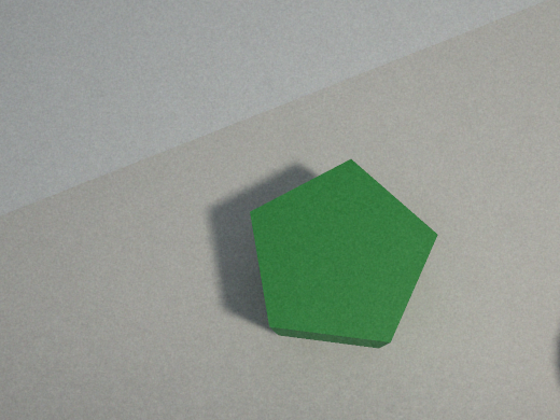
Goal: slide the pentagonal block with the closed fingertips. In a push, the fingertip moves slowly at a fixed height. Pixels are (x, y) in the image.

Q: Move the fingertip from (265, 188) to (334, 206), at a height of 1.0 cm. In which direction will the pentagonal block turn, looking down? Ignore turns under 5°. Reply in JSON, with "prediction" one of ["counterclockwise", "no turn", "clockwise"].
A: {"prediction": "clockwise"}
